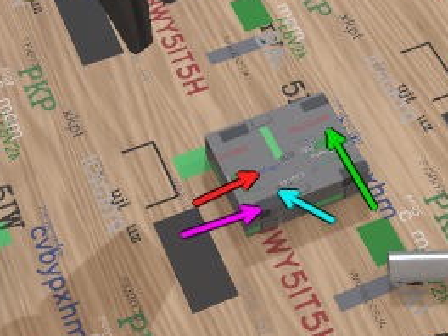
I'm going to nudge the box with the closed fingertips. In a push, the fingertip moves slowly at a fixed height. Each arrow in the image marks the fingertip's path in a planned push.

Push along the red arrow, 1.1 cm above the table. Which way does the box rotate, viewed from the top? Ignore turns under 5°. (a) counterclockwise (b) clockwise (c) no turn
c
